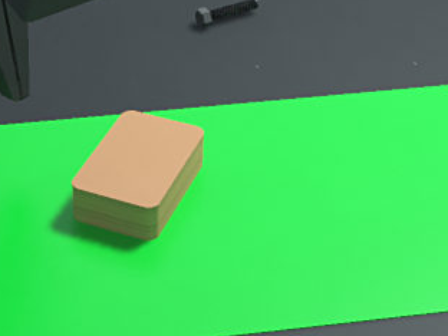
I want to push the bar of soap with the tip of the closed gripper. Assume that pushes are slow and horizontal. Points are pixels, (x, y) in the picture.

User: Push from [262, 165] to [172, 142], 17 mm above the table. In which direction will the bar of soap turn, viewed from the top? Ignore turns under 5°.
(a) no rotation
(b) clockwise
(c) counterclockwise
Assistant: c
